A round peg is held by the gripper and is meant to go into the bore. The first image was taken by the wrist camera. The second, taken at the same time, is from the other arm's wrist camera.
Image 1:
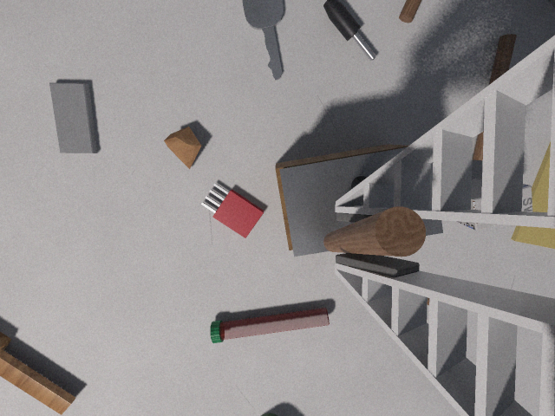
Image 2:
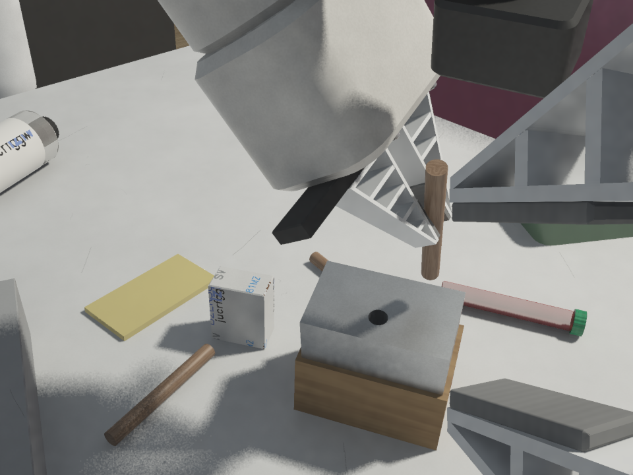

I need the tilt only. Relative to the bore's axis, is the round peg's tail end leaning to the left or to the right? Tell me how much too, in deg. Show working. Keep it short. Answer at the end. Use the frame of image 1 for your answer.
Leading end at (333, 242)
50 mm back along its center line: (366, 236)
If it were straight, that would be at (369, 282)
The difference has a component of 2.7 px to the left
At about 4.42 px/mm, that's 2.7 / 4.42 = 0.6 mm
Its tail end leans asin(0.6 / 50) = 1° that way, so its leading end points to the right
So: 1° left

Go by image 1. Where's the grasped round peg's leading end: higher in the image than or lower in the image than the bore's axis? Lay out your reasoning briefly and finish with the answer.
Leading end at (333, 242), bore at (361, 185)
Gap along the axis ≈ 14.9 mm
Pushed straight in, it lands at (328, 235)
Its miss has a component of 50.1 px toward the bottom of the picture
Scale that way ≈ 2.24 px/mm
Offset = 50.1 / 2.24 = 22.4 mm
So: Lower

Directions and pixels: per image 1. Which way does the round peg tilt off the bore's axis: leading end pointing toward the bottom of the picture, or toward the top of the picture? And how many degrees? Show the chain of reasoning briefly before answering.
Leading end at (333, 242)
50 mm back along its center line: (366, 236)
If it were straight, that would be at (369, 282)
The difference has a component of 44.1 px toward the top of the picture
At about 4.32 px/mm, that's 44.1 / 4.32 = 10.2 mm
Its tail end leans asin(10.2 / 50) = 12° that way, so its leading end points toward the bottom of the picture
So: 12° down
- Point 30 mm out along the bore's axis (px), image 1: (384, 185)
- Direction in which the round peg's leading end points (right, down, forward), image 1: [0.04, 0.14, 0.99]
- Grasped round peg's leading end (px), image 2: (430, 272)
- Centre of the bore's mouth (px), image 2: (378, 317)
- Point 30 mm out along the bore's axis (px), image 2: (381, 271)
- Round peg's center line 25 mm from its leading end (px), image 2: (432, 240)
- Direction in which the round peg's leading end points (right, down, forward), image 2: [0.10, 0.57, 0.81]
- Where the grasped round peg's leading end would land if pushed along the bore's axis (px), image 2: (426, 294)

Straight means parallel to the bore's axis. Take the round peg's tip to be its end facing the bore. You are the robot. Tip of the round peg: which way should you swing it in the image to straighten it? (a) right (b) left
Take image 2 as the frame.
b

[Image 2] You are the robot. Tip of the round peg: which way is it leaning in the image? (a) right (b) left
a
